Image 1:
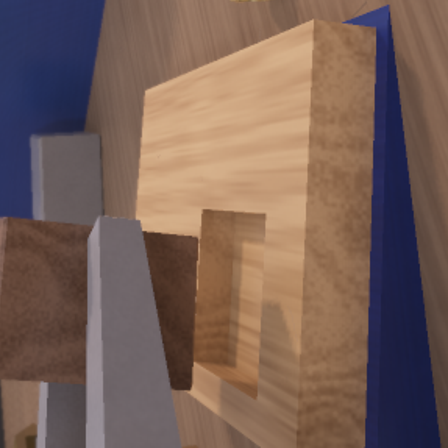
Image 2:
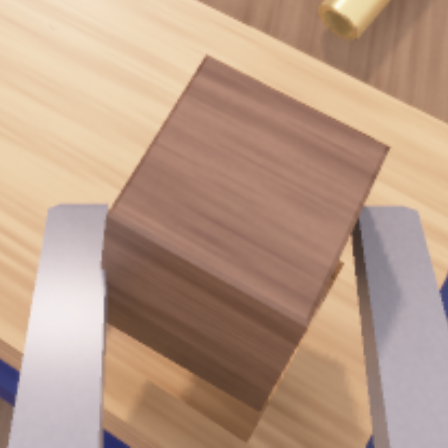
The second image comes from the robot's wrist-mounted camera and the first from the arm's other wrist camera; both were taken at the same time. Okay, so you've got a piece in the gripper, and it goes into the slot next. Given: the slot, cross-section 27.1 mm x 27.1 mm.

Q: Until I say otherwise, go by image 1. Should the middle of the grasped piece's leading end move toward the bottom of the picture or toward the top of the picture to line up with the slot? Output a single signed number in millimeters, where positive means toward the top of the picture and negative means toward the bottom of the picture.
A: 2.7
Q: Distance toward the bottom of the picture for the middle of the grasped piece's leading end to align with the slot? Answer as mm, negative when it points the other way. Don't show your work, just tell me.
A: -2.7
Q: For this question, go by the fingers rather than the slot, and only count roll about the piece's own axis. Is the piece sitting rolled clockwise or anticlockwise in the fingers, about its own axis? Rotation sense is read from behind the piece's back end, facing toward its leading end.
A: clockwise
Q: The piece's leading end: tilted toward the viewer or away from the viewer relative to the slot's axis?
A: away
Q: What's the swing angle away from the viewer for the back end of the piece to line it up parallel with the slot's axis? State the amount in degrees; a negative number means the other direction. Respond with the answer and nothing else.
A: 5
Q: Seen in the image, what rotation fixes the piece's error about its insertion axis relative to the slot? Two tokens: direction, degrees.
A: clockwise 4
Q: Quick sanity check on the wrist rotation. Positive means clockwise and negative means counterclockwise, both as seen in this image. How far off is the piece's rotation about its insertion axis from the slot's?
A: -4°
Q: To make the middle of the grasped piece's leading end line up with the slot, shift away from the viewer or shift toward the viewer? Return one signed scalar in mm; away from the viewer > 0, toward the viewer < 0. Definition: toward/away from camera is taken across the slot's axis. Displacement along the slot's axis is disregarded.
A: 2.1
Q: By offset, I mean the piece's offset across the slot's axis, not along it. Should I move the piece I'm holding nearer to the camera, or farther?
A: I should move it farther.
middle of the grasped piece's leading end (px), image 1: [167, 305]
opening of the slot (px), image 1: [226, 293]
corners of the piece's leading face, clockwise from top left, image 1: [146, 239], [198, 240], [192, 386], [139, 363]
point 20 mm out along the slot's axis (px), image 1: [109, 283]
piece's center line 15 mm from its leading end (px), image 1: [78, 298]
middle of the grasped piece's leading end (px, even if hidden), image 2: [216, 285]
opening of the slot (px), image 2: [207, 293]
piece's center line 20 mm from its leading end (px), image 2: [239, 219]
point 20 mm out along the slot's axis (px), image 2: [213, 227]
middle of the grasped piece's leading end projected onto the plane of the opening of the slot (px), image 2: [213, 318]
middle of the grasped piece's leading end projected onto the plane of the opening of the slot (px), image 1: [231, 311]
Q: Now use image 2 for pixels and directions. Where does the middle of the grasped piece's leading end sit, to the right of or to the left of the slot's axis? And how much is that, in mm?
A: 1.1 mm right
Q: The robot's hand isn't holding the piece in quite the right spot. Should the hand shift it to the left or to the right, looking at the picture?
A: It should shift it to the left.
